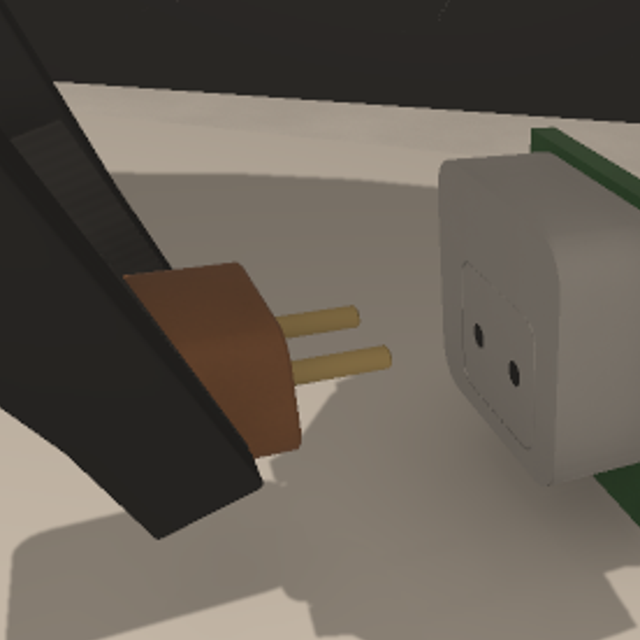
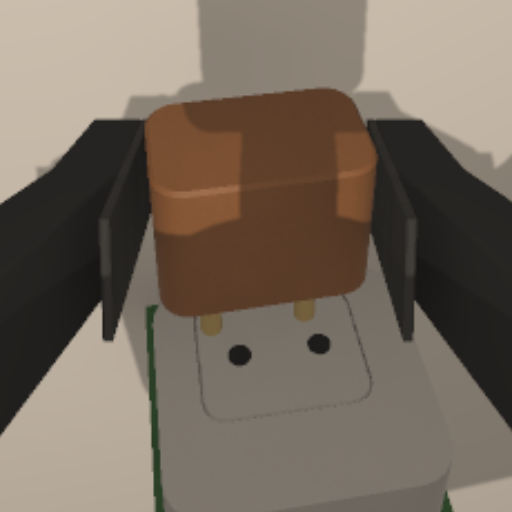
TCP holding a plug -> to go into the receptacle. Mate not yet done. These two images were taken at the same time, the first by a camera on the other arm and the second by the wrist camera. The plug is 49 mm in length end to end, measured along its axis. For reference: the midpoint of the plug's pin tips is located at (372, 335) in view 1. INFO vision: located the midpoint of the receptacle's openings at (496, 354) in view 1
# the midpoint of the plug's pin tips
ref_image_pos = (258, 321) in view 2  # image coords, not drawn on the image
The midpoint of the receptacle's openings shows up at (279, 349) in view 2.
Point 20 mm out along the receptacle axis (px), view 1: (406, 370)
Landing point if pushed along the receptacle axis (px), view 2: (257, 406)
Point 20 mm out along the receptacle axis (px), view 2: (281, 292)
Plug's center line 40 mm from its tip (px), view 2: (258, 172)
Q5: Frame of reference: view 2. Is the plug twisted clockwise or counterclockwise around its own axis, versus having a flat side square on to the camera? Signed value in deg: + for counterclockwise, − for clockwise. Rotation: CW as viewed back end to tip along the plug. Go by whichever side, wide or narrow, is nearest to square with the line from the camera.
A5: 10.0
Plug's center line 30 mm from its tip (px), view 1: (203, 363)
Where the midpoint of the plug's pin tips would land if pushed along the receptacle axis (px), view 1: (510, 312)
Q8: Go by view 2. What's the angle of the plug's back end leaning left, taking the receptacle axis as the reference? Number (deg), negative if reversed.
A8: 0.3
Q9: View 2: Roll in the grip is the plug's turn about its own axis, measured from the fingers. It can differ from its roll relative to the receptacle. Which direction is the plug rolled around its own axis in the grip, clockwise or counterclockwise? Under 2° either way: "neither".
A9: Counterclockwise
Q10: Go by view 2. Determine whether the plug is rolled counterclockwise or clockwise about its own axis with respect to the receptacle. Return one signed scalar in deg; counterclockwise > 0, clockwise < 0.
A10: 0.9
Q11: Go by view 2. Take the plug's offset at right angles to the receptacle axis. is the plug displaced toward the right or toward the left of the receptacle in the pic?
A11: toward the left
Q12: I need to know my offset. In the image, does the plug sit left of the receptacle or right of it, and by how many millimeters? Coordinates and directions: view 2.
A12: Left of it, 4.8 mm
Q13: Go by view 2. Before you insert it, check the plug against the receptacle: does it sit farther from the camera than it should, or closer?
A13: Closer
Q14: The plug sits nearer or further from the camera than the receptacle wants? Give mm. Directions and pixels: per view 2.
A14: Nearer, 14.2 mm.
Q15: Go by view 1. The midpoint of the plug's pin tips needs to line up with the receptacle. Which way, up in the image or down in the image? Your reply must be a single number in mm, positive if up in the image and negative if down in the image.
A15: -8.0
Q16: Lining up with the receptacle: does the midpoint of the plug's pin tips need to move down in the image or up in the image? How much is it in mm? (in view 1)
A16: Down, 8.0 mm
